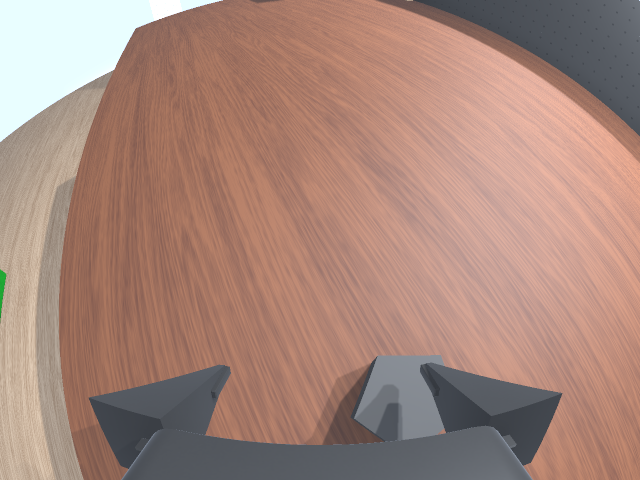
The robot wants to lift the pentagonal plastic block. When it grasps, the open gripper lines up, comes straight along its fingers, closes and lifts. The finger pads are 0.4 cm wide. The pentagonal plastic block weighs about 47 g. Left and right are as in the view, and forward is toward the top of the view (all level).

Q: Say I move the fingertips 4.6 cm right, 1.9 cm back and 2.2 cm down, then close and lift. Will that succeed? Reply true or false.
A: true

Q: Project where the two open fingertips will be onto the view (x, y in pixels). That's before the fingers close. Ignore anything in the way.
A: (326, 413) and (484, 395)

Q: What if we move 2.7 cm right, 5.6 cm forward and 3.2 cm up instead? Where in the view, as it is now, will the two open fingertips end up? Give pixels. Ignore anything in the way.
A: (283, 235) and (472, 233)
